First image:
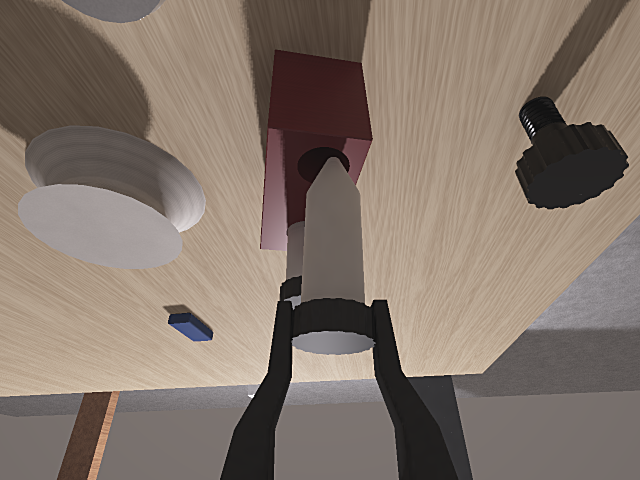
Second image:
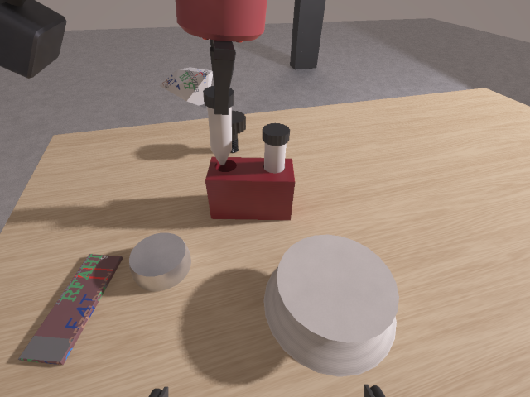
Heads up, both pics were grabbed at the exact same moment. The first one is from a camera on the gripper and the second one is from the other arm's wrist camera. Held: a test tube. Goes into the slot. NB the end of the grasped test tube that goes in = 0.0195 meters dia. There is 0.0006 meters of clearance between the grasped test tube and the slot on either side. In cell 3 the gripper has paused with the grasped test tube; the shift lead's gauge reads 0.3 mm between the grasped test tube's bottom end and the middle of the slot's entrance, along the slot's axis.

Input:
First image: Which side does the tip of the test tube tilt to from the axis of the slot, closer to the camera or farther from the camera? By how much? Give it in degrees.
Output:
Closer, 2.1 deg
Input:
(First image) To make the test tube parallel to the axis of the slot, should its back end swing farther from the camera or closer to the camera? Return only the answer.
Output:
Closer
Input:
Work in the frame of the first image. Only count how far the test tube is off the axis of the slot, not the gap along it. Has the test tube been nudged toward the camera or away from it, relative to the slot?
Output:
Toward it
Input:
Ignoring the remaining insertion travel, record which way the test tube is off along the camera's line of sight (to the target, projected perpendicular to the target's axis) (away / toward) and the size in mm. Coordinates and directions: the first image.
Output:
Toward, 3 mm
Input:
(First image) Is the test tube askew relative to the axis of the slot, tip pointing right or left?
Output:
Right
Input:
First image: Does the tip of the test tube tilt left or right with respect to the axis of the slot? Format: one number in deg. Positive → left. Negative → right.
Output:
-2.4
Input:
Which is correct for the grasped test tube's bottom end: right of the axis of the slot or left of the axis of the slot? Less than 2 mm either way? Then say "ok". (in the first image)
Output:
Right
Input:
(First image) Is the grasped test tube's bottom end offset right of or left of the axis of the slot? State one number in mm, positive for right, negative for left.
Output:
4
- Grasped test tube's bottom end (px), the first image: [333, 161]
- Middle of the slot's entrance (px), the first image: [323, 167]
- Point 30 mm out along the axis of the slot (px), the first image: [325, 229]
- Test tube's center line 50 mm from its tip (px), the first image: [332, 278]
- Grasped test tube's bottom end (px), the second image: [222, 163]
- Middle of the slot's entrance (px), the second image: [225, 165]
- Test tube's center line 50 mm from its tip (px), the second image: [219, 115]
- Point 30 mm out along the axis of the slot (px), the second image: [223, 137]
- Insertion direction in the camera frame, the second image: [-0.02, 0.75, 0.66]
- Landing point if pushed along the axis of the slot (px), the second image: [222, 163]
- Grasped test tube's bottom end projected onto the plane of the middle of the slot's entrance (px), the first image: [333, 160]
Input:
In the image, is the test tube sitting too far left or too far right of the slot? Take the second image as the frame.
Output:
Left
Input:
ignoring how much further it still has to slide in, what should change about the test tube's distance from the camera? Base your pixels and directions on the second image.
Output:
make it closer
